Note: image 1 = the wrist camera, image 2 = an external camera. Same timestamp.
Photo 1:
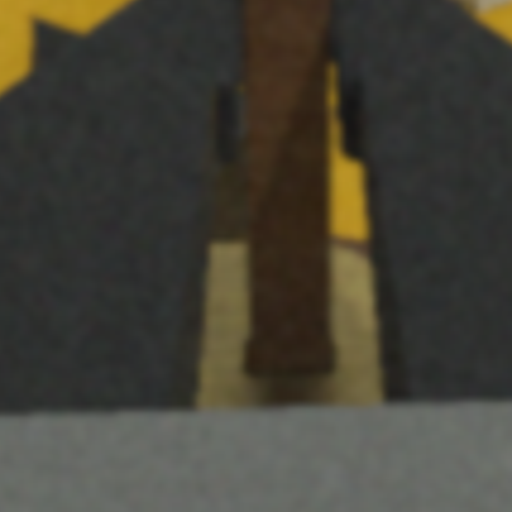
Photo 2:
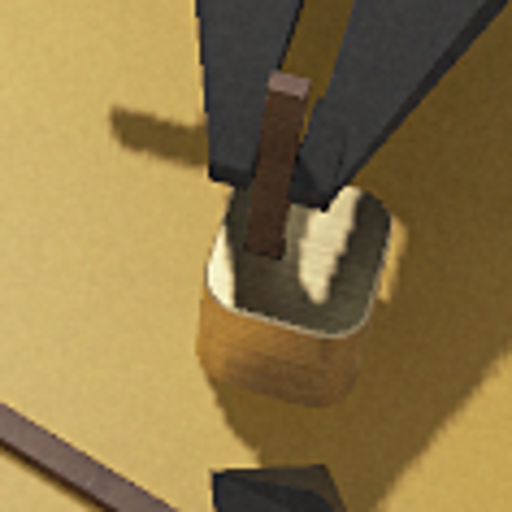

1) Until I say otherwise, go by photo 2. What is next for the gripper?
It's lined up and straight, so guide it straight in.
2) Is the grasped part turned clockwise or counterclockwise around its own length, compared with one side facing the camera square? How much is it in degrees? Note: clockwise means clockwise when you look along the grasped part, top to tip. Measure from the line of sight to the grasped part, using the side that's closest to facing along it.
Hard to tell from this view: somewhere between 32° clockwise and 2° counterclockwise. I'd look again from closer, or from another side.
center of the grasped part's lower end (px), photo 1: (290, 353)
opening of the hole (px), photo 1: (289, 355)
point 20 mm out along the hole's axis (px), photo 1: (288, 163)
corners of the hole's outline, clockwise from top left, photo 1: (243, 336), (335, 334), (338, 375), (242, 377)
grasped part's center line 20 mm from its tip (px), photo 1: (288, 160)
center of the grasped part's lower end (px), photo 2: (264, 244)
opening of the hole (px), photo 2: (265, 244)
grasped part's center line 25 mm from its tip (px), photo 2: (273, 183)
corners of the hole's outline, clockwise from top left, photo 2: (248, 228), (288, 240), (281, 260), (241, 249)
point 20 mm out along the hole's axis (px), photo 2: (272, 196)
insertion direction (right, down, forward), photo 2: [0.07, 0.60, 0.80]
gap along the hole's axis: 0 mm
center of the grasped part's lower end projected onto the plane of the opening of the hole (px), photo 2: (264, 245)
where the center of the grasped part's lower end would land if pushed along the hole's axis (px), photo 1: (290, 354)
